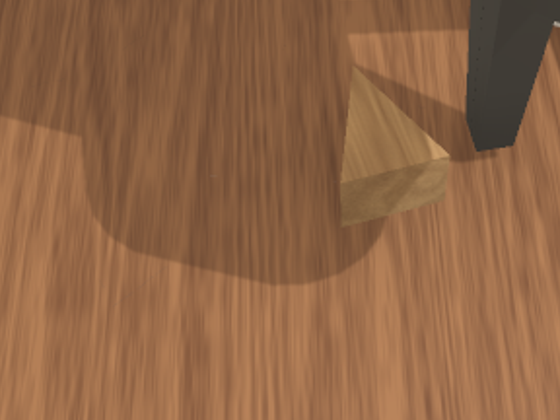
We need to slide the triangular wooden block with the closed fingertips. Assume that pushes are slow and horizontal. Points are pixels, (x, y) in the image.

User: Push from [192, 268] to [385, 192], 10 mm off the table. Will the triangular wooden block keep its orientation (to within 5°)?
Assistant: No.
